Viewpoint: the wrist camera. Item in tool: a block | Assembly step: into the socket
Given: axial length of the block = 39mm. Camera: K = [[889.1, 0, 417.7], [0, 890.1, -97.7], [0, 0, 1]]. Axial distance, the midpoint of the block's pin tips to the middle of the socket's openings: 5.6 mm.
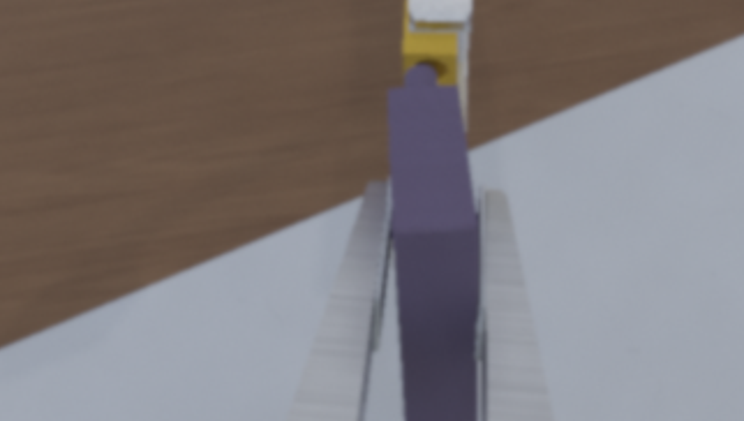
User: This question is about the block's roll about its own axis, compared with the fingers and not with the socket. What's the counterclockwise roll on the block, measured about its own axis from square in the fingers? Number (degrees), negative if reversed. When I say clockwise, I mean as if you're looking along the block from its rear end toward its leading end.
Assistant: 4.0

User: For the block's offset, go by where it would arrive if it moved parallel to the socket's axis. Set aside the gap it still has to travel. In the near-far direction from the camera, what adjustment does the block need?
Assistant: Move it farther from the camera.

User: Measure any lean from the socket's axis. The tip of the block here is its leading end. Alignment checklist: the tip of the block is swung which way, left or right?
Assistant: left

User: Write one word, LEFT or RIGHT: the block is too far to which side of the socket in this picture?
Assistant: LEFT

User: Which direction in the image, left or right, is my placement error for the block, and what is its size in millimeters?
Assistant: Left, 1.3 mm

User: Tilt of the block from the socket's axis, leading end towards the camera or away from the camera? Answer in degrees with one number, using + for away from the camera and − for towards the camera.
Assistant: 14.5

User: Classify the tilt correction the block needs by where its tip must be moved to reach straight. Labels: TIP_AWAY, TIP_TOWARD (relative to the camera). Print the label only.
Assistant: TIP_TOWARD
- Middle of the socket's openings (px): (430, 117)
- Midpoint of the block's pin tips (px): (422, 137)
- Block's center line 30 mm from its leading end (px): (434, 282)
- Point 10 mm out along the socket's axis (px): (429, 167)
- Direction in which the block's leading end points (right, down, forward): [-0.05, -0.45, 0.89]
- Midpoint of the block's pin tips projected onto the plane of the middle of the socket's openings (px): (423, 110)
